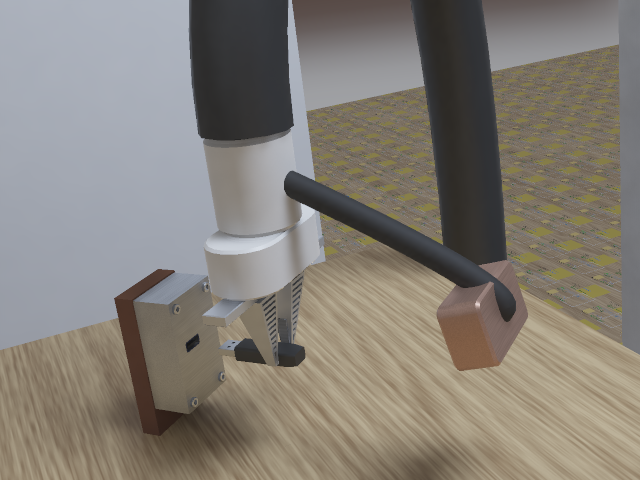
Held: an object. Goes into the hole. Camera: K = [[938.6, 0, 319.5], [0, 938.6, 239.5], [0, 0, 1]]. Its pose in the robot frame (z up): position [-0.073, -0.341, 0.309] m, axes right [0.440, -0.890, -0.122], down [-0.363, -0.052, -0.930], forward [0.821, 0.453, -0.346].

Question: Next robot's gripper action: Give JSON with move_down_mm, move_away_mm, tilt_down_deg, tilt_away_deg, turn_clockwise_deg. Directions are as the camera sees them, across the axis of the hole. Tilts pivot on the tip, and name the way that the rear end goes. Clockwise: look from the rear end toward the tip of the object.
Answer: {"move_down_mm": -0.2, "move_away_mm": -0.1, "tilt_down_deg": 0, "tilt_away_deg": 0, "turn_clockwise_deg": 0}
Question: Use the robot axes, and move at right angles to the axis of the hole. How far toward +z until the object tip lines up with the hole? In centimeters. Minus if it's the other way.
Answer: 0.02
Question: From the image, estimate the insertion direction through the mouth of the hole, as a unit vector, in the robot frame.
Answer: [0.00, 1.00, 0.00]
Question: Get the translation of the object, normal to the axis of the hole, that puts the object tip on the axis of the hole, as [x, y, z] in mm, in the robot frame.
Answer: [0.0, 0.0, 0.2]
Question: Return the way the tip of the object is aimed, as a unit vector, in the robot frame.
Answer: [0.00, 1.00, 0.00]
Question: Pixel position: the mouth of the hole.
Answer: [192, 343]
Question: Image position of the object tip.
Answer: [223, 347]
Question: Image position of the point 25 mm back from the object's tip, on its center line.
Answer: [259, 351]
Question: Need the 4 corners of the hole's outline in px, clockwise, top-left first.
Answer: [186, 343], [197, 334], [199, 342], [187, 351]
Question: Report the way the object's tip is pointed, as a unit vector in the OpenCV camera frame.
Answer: [-0.89, -0.05, 0.45]
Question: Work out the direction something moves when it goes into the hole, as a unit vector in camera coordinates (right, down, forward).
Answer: [-0.89, -0.05, 0.45]
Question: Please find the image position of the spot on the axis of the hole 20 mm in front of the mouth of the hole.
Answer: [220, 346]
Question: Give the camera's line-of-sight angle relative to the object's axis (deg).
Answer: 58°
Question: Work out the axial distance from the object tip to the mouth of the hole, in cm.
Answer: 2.24 cm
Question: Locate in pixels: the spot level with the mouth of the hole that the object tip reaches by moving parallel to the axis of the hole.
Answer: [192, 343]
